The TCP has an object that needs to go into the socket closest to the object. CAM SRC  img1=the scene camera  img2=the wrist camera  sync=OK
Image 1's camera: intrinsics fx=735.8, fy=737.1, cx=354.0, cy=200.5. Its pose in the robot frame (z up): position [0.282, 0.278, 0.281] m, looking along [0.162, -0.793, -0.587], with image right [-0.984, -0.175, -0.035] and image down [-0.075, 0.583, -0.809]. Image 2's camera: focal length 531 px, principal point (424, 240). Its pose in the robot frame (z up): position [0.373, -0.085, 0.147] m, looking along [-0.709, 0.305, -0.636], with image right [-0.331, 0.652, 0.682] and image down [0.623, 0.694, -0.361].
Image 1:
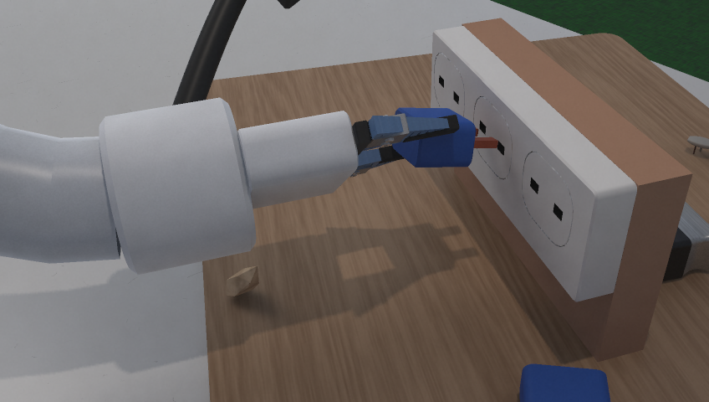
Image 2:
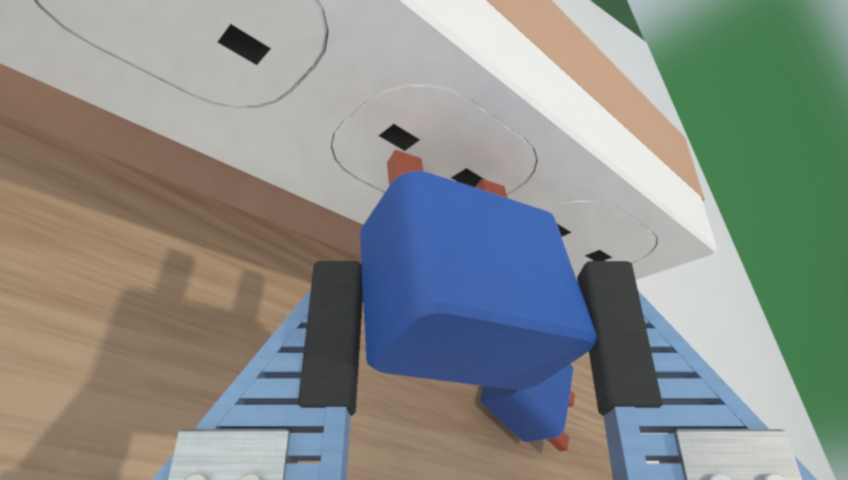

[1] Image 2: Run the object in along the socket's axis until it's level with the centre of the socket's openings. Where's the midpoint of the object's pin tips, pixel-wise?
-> (447, 157)

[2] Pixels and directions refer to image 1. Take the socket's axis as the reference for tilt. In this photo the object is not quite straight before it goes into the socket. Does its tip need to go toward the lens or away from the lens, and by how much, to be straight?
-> Toward the lens, 5°

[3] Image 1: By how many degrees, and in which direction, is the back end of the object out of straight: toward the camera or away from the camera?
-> 5°, toward the camera

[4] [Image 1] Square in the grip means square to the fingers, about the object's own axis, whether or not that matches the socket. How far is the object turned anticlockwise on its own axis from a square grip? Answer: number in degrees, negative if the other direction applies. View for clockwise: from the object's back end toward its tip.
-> -29

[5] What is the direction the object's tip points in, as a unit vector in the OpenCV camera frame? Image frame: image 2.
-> [-0.11, -0.78, 0.62]

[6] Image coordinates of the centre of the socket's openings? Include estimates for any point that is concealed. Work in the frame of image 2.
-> (436, 159)

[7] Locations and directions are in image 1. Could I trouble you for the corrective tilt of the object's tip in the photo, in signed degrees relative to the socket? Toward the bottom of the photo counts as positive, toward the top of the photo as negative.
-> -10°

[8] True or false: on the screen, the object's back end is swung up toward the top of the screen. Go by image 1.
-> True

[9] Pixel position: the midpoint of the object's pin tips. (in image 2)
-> (447, 173)

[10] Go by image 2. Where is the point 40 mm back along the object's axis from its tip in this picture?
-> (480, 333)

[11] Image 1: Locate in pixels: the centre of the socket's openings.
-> (491, 137)

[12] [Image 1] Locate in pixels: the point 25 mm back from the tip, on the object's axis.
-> (441, 136)

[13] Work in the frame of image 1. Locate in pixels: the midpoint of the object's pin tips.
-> (485, 136)

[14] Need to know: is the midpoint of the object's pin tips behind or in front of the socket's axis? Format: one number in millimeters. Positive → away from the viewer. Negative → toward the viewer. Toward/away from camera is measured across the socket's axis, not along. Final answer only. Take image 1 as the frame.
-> -2.4

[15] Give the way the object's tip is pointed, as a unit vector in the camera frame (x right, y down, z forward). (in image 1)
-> [0.95, -0.03, 0.31]

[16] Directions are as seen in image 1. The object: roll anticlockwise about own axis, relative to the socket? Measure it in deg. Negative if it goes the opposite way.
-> 13

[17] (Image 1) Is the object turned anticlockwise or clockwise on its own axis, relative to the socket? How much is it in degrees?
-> Anticlockwise, 13 degrees

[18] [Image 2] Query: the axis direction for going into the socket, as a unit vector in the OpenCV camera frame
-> [0.00, -0.87, 0.49]

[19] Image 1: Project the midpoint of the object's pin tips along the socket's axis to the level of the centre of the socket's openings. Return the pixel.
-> (493, 135)

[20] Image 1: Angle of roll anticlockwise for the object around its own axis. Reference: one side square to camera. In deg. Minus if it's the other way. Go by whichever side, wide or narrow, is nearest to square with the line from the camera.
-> -16

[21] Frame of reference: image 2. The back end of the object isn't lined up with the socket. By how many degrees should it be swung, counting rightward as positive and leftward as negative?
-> -7°

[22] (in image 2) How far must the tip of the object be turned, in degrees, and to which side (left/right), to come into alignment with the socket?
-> 7 degrees, right
